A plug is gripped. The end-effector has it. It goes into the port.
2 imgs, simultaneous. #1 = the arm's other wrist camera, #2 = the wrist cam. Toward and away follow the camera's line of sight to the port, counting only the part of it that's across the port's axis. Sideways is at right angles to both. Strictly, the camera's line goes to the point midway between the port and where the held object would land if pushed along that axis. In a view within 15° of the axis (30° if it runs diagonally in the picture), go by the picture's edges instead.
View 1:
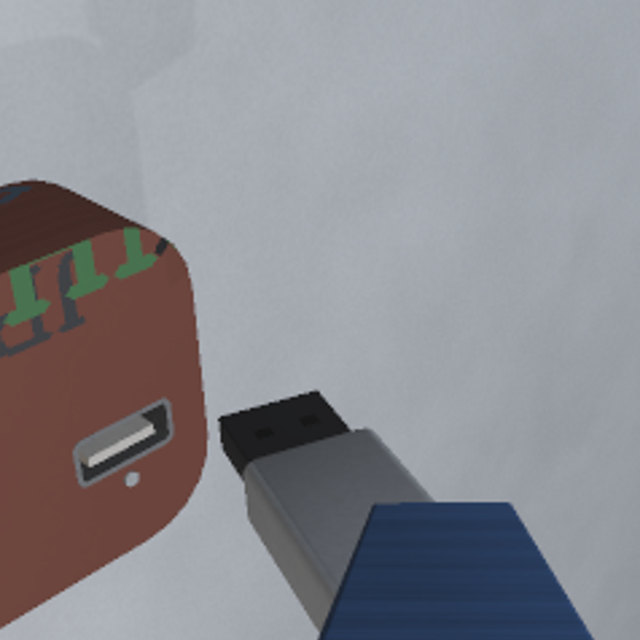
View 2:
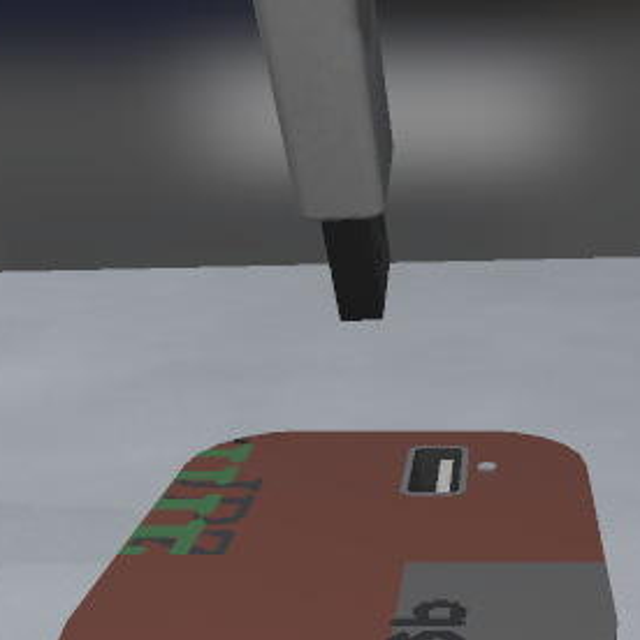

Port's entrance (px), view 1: (125, 442)
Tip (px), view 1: (269, 419)
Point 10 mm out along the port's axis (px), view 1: (177, 477)
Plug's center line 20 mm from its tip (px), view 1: (341, 515)
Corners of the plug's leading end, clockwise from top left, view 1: (217, 415), (317, 388), (320, 421), (221, 449)
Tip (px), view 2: (366, 289)
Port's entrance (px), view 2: (436, 469)
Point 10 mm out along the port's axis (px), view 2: (433, 378)
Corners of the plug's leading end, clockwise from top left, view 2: (350, 259), (391, 257), (383, 320), (339, 322)
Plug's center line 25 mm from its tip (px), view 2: (325, 45)
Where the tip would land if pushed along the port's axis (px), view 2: (375, 442)
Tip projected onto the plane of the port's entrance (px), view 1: (173, 362)
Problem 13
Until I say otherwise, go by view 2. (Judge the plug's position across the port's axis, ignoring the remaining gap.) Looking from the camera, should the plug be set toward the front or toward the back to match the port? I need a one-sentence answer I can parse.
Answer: It should be set toward the front.
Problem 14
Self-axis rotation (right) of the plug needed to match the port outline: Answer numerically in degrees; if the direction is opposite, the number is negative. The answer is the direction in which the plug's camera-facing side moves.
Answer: 0
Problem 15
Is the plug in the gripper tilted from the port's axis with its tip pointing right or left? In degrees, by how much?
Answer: Right, 5°
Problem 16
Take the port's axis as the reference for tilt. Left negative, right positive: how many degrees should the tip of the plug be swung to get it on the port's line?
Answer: -5°
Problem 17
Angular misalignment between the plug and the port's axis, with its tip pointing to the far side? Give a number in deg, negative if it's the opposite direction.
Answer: 21
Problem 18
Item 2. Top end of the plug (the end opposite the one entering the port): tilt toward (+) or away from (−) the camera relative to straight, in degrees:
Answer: 21°
